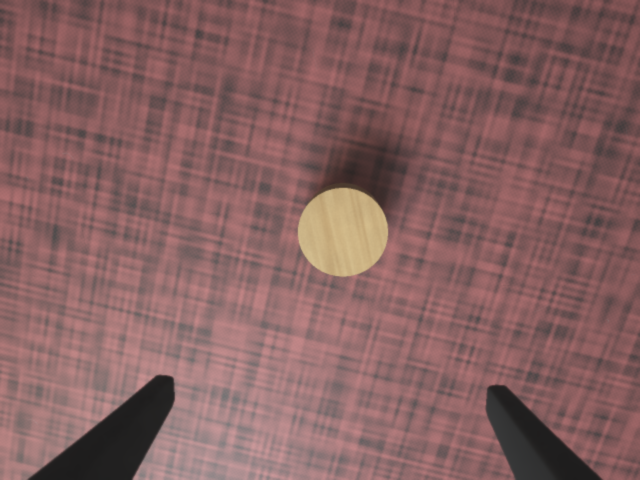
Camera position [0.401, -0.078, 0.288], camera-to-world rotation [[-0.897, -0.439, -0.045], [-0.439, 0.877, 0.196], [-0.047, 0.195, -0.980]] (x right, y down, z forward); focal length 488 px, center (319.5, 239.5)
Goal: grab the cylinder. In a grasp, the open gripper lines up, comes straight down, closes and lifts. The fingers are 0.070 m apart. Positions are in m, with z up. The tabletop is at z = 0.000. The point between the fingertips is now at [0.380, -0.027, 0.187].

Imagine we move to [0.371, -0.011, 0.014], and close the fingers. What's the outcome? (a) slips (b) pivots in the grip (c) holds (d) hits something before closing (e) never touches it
a
